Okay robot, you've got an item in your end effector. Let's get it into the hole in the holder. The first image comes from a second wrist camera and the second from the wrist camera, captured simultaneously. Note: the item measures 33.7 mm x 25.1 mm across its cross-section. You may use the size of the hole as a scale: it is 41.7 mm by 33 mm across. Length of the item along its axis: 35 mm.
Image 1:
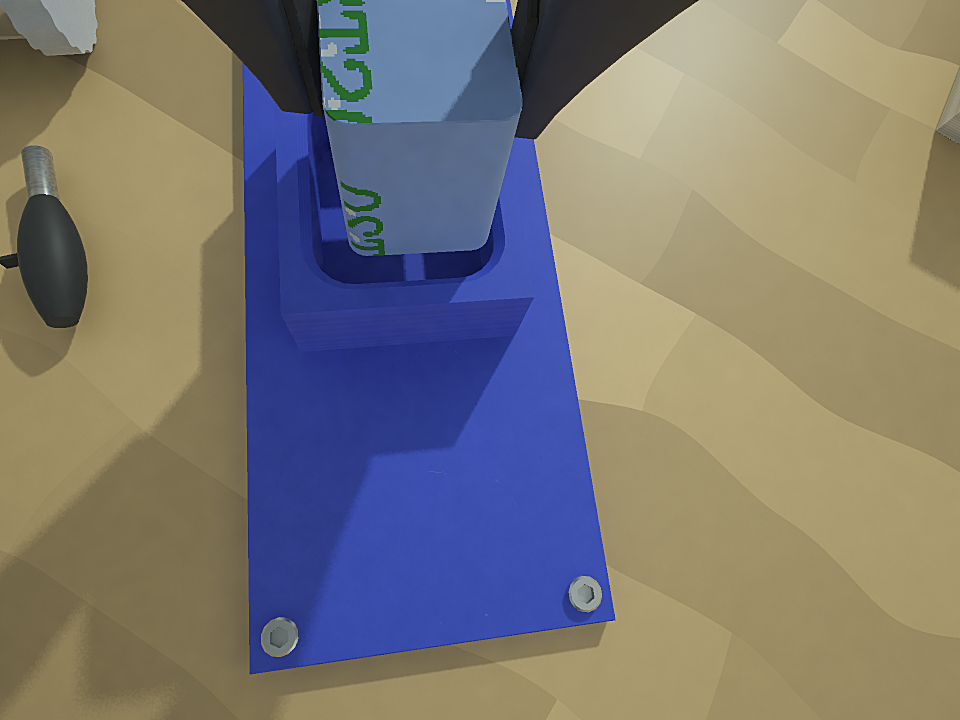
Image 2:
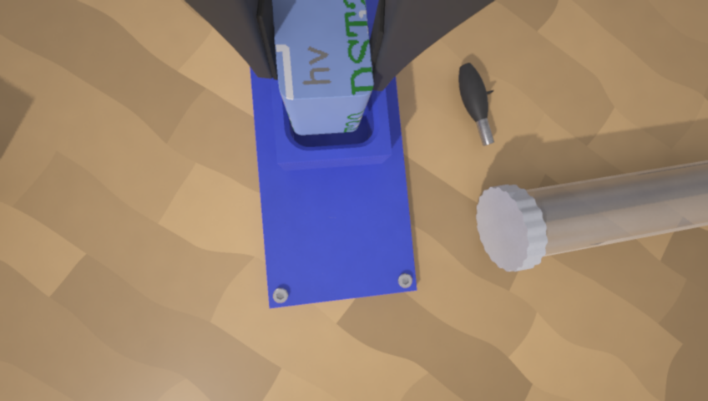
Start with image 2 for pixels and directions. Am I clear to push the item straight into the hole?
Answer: Yes. It's lined up and straight, so guide it straight in.
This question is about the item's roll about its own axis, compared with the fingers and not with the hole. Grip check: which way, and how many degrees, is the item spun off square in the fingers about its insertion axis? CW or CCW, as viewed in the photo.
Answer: CCW 9.4°
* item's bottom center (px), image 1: (412, 171)
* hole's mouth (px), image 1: (398, 174)
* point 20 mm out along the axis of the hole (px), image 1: (397, 99)
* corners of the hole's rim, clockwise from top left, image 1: (303, 84), (473, 81), (500, 270), (313, 282)
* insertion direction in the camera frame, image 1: [-0.11, 0.29, 0.95]
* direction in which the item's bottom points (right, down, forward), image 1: [-0.11, 0.29, 0.95]
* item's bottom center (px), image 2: (323, 89)
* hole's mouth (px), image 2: (329, 91)
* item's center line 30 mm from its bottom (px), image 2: (322, 45)
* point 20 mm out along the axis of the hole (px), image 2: (330, 65)
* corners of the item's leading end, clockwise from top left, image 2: (286, 48), (351, 45), (359, 131), (293, 135)
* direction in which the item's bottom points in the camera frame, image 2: [-0.10, 0.05, 0.99]
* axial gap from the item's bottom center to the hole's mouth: 1.0 mm
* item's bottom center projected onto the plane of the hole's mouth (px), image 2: (323, 91)
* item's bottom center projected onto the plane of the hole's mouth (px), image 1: (412, 174)
